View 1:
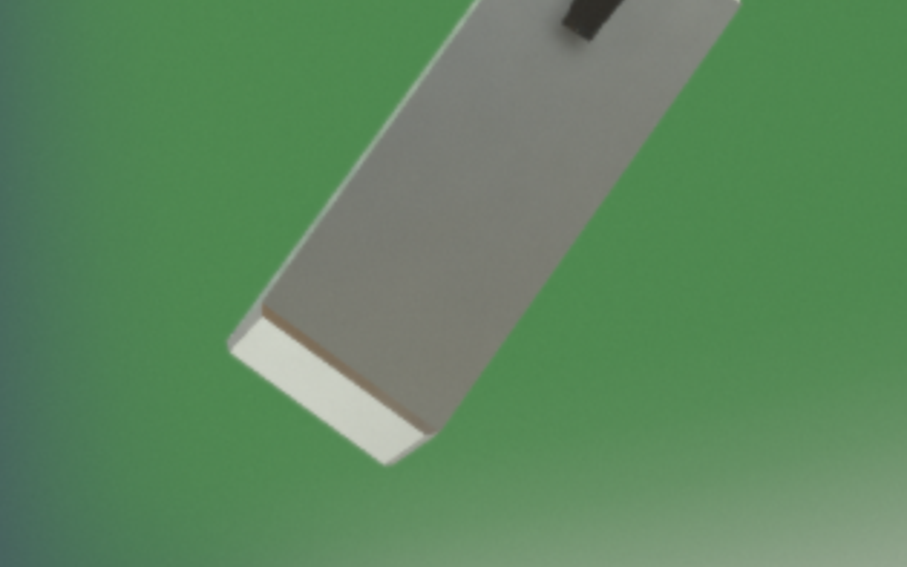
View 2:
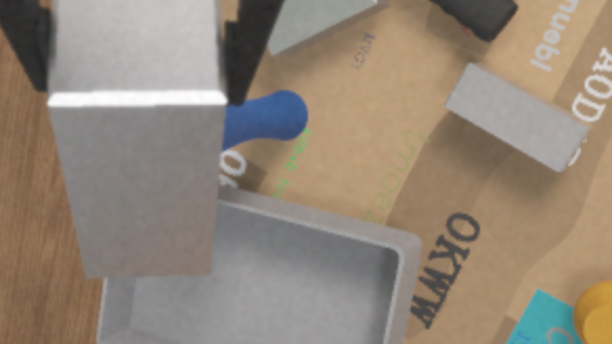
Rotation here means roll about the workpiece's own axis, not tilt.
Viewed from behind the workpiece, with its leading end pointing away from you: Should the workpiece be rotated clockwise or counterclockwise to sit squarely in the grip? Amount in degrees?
clockwise, 6 degrees
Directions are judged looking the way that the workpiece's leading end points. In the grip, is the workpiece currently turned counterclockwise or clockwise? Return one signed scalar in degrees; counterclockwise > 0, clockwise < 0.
6
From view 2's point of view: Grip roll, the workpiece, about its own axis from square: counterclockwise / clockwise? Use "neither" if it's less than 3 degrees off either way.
counterclockwise
